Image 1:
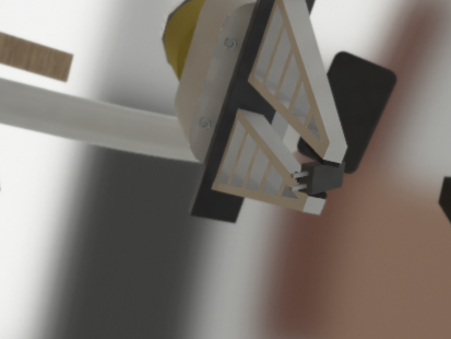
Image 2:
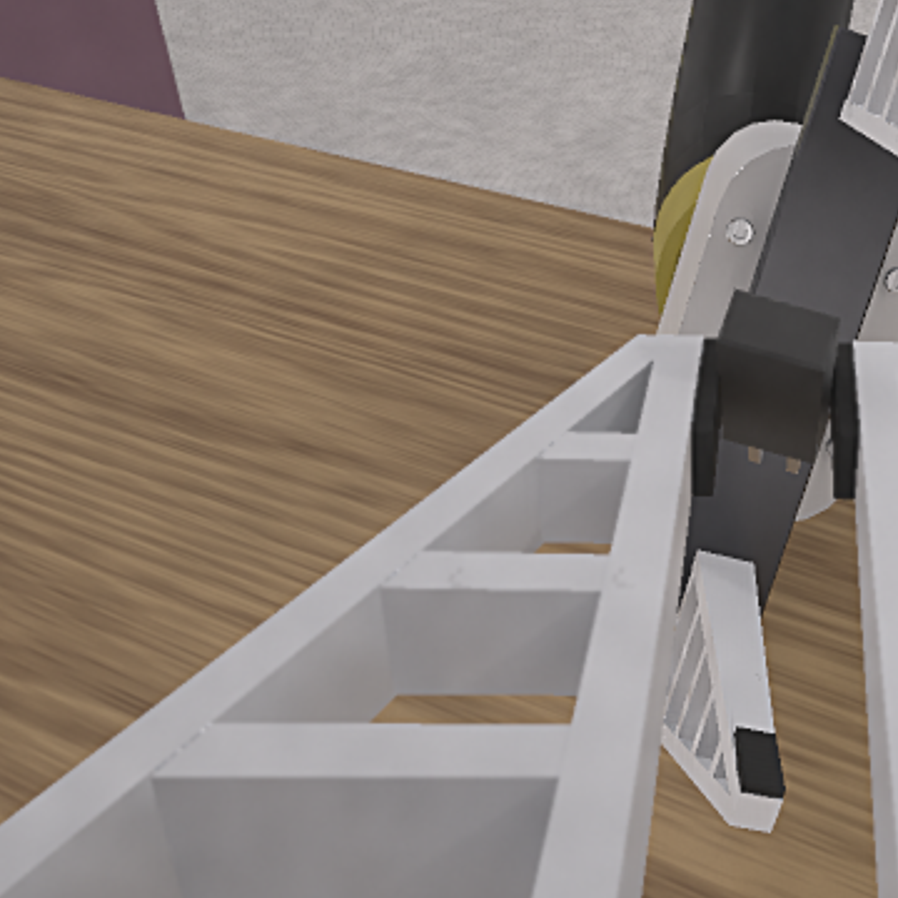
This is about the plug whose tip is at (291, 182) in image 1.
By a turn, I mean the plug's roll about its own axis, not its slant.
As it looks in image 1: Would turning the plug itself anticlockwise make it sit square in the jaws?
No

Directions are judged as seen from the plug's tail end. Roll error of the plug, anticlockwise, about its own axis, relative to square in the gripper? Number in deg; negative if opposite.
-15.1

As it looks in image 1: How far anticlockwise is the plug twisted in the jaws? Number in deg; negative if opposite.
+15.1

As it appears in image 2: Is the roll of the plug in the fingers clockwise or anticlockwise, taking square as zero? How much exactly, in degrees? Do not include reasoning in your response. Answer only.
Clockwise, 15.1°
